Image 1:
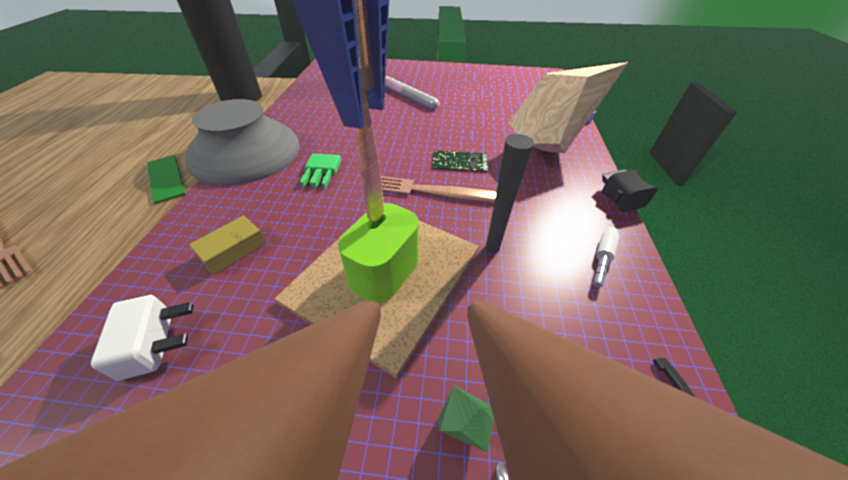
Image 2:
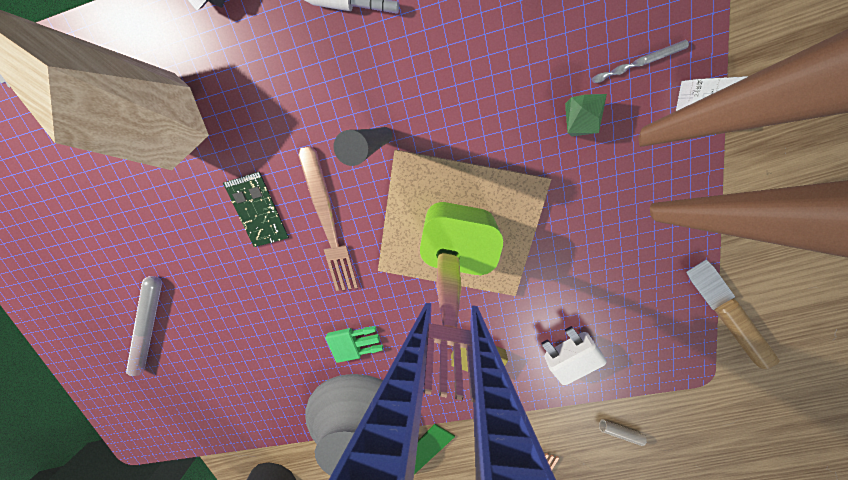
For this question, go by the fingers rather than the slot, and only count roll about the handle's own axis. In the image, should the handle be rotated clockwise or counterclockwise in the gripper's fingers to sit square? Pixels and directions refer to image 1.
counterclockwise
